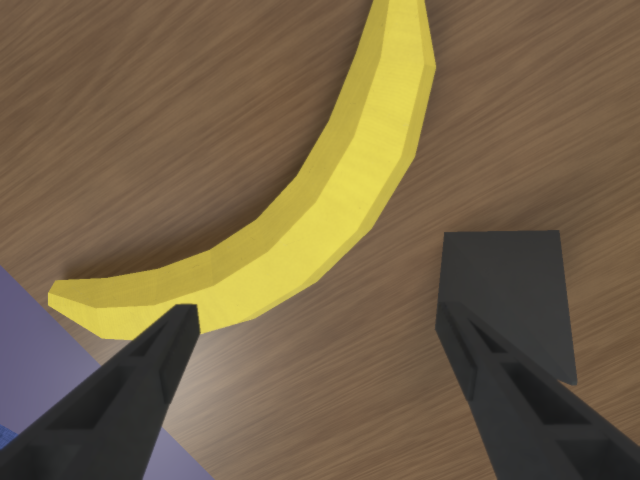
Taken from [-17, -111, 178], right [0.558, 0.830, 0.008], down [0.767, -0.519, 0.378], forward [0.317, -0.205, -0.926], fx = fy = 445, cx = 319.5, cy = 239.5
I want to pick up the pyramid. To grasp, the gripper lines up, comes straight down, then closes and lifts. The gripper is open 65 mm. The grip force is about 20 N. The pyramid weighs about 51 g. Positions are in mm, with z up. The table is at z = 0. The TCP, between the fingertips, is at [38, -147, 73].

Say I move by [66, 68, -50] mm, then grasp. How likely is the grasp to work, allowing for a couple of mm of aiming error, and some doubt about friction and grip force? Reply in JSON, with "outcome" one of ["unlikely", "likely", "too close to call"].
{"outcome": "likely"}

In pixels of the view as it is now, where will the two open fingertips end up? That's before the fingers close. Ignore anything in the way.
[473, 285] and [638, 283]

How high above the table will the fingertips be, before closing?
23 mm

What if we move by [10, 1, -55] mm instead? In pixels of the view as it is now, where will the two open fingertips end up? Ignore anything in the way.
[250, 259] and [415, 258]

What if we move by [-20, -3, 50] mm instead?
[24, 408] and [440, 404]
